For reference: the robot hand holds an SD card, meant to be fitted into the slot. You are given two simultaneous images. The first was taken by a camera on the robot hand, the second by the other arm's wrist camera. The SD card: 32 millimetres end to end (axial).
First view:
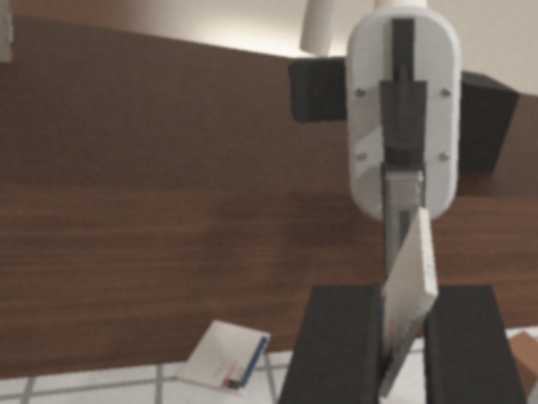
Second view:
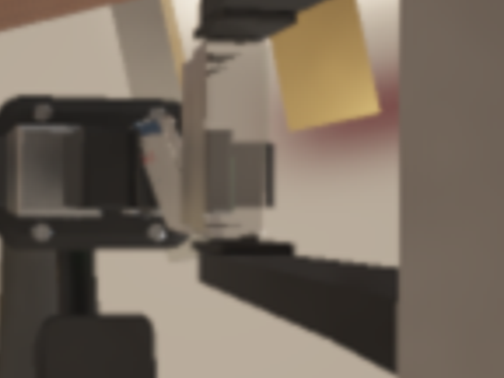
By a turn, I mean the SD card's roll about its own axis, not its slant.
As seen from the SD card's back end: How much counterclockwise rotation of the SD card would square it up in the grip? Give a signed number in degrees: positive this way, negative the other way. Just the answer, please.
21

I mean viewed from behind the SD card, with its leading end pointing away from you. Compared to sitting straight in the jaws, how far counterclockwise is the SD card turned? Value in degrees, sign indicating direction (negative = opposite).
-21

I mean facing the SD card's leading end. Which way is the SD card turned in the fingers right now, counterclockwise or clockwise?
Counterclockwise

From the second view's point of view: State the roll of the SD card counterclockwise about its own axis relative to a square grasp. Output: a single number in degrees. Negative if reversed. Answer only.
21

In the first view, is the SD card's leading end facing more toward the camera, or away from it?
Away
